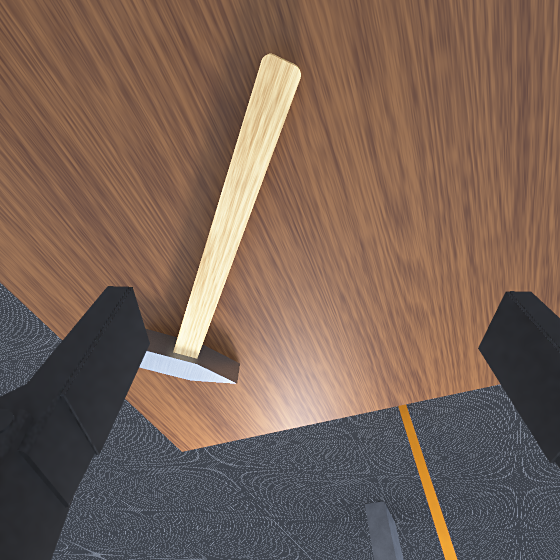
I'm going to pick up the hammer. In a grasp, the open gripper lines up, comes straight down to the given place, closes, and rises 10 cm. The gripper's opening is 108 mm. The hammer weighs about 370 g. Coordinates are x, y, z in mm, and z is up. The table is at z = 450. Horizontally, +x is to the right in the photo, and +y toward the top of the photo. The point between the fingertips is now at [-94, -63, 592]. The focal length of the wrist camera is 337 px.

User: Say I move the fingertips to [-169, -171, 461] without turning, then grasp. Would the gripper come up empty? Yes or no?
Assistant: No

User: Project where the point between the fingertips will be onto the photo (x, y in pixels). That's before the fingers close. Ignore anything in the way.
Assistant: [203, 310]

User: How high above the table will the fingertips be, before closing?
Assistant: 11 mm
